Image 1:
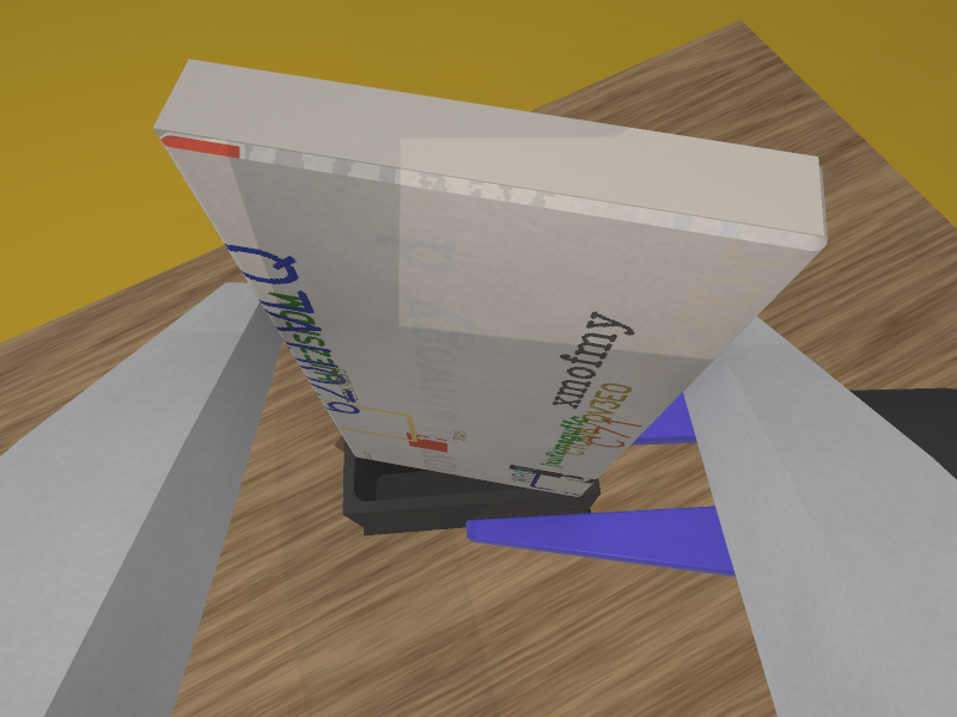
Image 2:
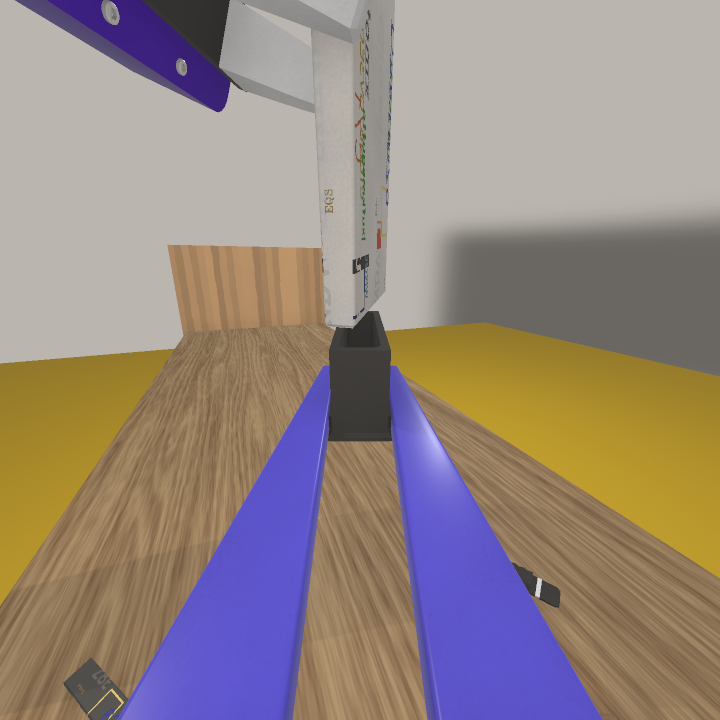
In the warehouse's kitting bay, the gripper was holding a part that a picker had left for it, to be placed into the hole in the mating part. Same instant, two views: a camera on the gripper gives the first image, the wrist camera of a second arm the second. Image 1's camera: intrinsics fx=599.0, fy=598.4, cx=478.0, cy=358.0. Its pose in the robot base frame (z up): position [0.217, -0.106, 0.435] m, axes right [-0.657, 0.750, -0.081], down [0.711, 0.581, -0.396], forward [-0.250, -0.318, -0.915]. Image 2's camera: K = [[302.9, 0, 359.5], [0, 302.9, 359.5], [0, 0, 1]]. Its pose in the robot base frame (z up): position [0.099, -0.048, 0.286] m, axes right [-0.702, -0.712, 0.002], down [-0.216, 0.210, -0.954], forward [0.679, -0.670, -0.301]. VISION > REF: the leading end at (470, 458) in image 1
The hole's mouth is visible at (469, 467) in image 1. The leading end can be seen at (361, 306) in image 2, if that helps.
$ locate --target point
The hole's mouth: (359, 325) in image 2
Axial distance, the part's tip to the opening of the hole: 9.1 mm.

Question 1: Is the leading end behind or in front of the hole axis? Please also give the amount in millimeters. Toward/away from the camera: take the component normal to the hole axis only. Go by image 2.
In front, 0.8 mm

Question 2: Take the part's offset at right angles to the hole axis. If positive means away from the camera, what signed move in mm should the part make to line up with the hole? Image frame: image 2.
+0.8 mm

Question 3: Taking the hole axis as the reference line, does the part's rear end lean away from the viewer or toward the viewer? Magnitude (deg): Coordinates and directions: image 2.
Toward, 4°

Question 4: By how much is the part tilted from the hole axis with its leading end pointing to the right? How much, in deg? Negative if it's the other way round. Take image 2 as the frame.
0

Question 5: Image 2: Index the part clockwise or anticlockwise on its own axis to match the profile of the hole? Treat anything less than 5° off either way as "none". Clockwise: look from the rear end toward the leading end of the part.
Anticlockwise

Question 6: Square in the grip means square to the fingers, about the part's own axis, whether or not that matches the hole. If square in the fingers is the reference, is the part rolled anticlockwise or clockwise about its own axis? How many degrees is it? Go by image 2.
Clockwise, 9°

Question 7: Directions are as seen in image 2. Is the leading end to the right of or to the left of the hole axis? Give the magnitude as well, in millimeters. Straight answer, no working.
Right, 0.5 mm

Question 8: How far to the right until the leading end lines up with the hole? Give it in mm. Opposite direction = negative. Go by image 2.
-0.5
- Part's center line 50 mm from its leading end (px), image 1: (474, 397)
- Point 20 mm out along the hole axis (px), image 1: (464, 450)
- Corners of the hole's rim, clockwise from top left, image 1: (354, 452), (580, 433), (588, 483), (354, 502)
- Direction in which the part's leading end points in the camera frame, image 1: [-0.03, 0.40, 0.91]
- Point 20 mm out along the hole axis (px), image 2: (359, 281)
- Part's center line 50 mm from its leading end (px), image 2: (361, 178)
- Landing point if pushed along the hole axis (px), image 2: (361, 326)
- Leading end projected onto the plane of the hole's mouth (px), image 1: (471, 465)
